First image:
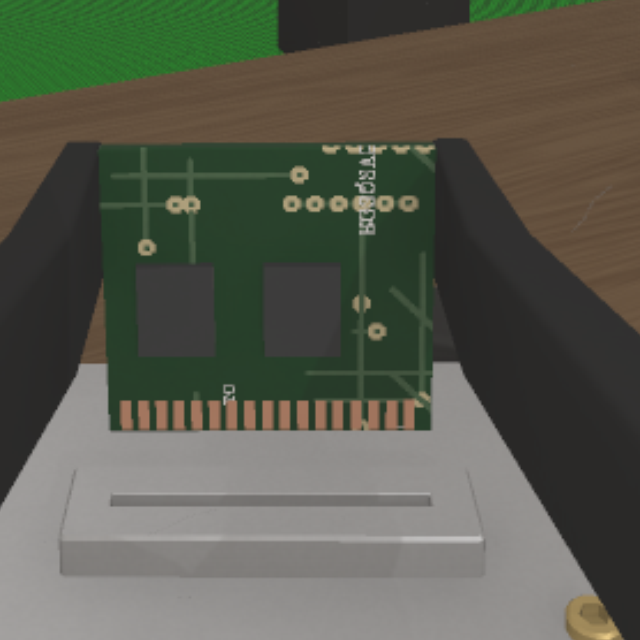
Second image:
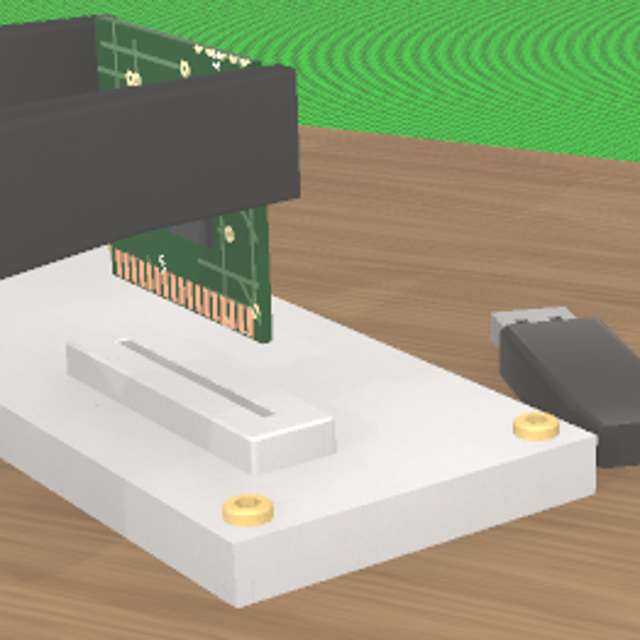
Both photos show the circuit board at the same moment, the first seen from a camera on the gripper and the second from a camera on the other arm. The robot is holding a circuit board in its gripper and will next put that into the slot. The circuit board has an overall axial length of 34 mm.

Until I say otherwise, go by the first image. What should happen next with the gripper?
It's lined up and straight, so slide it straight in.
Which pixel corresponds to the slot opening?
(270, 499)
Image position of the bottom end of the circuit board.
(269, 427)
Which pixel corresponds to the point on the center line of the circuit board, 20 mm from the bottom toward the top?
(267, 265)
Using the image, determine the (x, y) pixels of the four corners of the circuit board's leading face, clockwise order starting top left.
(111, 423), (429, 423), (431, 431), (109, 432)
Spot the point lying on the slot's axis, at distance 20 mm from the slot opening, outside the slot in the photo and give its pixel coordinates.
(268, 341)
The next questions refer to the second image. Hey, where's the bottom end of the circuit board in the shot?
(189, 307)
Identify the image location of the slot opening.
(193, 375)
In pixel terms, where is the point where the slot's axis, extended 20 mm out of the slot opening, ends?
(184, 225)
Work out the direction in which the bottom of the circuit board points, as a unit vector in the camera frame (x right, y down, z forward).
[0.00, 0.91, 0.41]
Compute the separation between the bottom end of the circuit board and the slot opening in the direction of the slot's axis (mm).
9.3
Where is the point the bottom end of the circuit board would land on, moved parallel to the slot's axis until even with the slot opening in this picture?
(192, 375)
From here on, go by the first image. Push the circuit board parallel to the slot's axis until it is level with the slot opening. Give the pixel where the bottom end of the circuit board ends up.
(270, 499)
